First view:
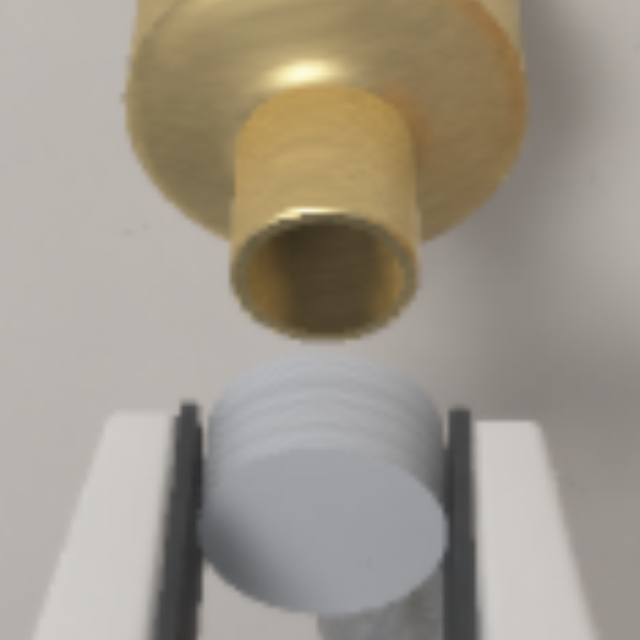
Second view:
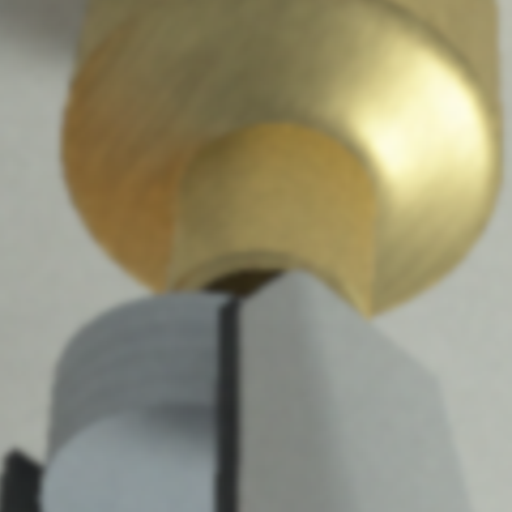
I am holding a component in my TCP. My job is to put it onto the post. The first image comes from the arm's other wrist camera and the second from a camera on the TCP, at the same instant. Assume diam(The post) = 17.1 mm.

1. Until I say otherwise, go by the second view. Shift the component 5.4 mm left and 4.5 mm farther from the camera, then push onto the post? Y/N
No. That move goes the wrong way. Tilt the component's rear end 4 degrees left, pivoting on its leading end. Shift the component 5.4 mm right and 4.5 mm farther from the camera. Then push it straight on.
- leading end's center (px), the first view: (325, 437)
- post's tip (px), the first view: (324, 279)
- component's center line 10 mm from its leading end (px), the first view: (322, 521)
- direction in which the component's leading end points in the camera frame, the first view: [0.00, -0.69, 0.72]
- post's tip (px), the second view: (265, 333)
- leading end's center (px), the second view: (190, 391)
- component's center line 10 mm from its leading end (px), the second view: (186, 488)
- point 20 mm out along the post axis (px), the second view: (249, 510)
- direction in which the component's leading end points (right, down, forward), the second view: [0.00, -0.69, 0.72]
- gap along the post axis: 12.5 mm
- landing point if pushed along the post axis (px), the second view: (203, 284)
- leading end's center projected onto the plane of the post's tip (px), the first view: (326, 334)
